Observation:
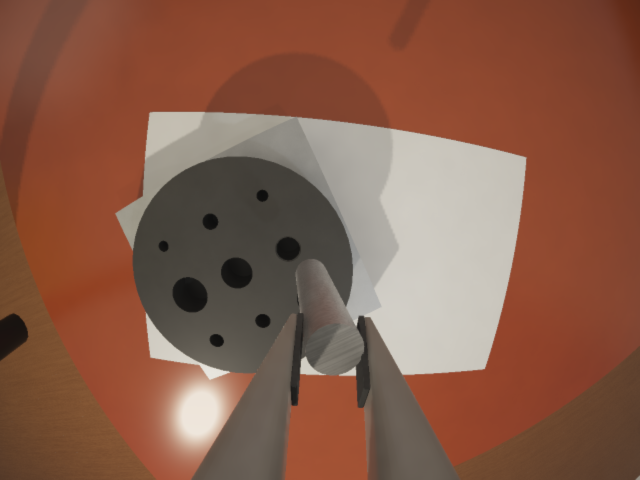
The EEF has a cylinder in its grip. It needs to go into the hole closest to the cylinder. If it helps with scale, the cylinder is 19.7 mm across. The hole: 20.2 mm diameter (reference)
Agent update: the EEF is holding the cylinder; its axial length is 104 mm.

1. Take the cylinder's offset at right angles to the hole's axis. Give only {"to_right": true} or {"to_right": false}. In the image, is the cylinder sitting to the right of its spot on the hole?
{"to_right": true}
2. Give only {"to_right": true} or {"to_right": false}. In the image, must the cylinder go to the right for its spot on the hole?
{"to_right": false}
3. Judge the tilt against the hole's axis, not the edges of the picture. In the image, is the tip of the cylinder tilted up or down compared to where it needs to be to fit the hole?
down
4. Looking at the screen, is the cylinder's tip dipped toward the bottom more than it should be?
Yes
